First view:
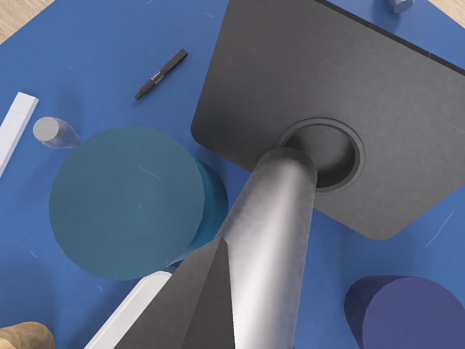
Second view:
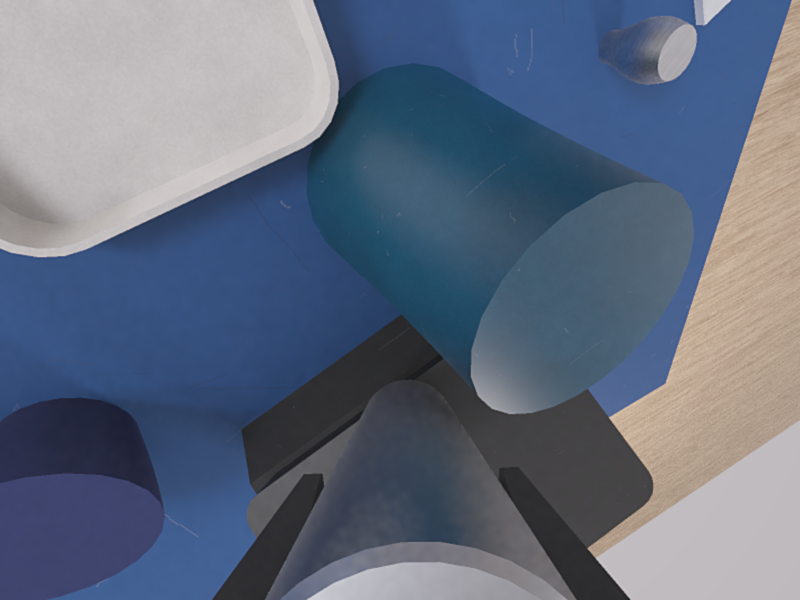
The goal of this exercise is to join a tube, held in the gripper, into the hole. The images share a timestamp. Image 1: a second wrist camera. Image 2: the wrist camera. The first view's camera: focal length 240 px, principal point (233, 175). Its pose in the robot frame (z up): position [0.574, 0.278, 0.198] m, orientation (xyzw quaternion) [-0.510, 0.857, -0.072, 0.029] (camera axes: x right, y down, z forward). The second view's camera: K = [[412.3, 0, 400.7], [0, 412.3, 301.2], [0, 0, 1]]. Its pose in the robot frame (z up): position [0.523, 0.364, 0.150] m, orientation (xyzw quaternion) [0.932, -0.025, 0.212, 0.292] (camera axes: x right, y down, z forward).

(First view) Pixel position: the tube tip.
(285, 174)

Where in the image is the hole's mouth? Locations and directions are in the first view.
(316, 160)

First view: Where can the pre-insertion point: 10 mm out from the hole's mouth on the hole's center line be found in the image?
(315, 169)

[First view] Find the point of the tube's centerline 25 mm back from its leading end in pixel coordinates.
(276, 199)

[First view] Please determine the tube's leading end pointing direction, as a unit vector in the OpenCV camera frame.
[0.35, -0.51, 0.79]

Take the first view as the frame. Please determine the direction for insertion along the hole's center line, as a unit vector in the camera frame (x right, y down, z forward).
[0.33, -0.51, 0.80]

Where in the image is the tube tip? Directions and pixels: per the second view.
(408, 426)

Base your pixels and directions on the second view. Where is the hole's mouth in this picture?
(413, 477)

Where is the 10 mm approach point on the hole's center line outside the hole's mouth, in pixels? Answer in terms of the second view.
(414, 487)

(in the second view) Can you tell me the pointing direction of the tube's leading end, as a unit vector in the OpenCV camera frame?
[0.01, 0.08, 1.00]

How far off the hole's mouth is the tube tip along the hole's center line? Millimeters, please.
1 mm

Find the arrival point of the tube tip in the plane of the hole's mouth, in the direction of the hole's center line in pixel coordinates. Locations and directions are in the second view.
(408, 425)

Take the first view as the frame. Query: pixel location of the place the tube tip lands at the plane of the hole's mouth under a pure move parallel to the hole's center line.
(285, 174)

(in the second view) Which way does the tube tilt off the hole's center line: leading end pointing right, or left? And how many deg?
0.3° left

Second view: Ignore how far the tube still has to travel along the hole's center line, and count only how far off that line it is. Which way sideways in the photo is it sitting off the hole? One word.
left

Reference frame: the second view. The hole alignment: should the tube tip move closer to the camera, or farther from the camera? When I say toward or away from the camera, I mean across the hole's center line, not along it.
Farther

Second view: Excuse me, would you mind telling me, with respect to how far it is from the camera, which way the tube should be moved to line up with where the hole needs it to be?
Farther from the camera

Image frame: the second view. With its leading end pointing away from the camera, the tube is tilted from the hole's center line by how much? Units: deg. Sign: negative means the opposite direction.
1.1

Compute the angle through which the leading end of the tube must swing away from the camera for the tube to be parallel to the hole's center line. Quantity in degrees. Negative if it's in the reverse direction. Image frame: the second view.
-1.1

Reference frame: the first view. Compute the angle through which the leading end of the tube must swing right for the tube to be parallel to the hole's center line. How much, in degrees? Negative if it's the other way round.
-1.1

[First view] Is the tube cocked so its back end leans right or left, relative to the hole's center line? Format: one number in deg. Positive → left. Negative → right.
1.1
